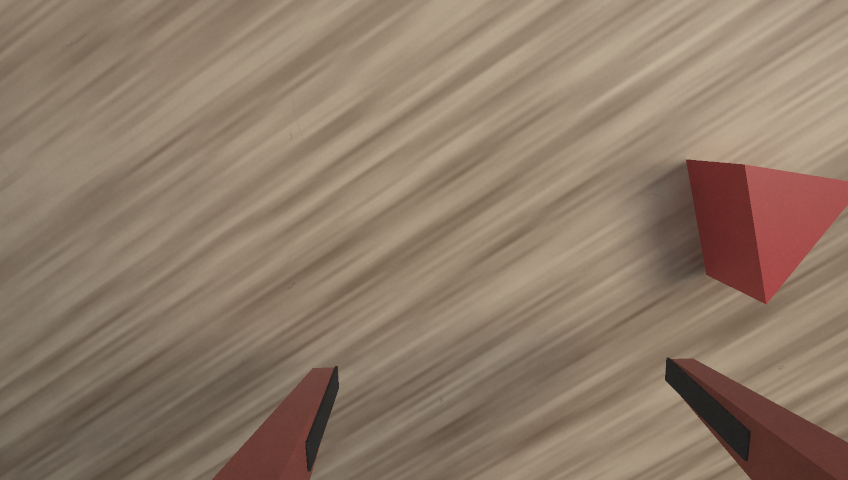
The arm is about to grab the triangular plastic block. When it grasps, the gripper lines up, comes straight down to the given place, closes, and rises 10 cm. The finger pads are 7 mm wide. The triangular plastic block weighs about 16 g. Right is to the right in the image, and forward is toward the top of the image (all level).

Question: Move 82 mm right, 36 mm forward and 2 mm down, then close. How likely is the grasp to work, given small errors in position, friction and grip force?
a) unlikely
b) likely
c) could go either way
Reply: a
